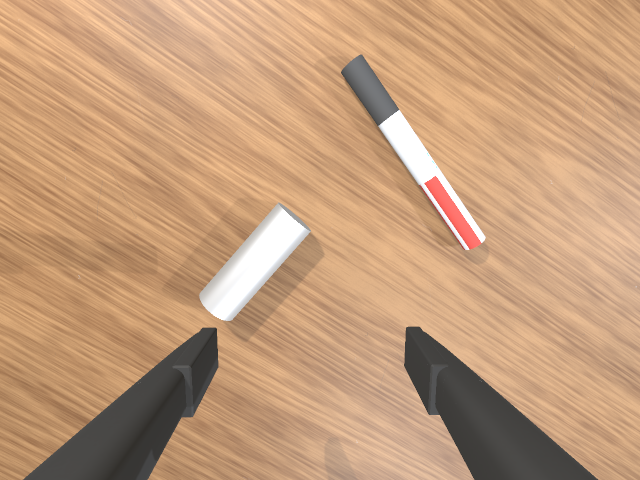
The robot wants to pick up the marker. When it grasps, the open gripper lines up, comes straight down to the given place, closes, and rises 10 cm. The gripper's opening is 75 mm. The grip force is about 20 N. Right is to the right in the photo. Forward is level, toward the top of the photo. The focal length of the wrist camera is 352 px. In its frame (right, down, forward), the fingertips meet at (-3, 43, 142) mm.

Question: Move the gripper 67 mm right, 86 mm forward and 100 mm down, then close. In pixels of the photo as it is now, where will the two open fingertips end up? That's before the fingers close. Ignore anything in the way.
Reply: (357, 150) and (472, 151)

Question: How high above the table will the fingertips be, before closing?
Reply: 5 mm

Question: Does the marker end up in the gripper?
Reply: Yes
